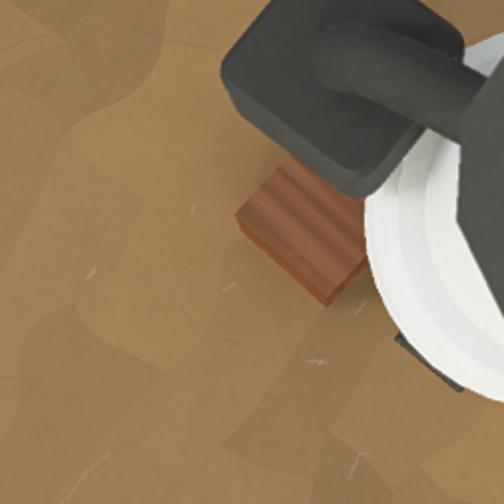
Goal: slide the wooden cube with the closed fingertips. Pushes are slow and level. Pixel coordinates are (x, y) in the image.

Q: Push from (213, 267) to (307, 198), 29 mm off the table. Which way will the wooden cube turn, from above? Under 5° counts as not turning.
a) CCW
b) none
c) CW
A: c
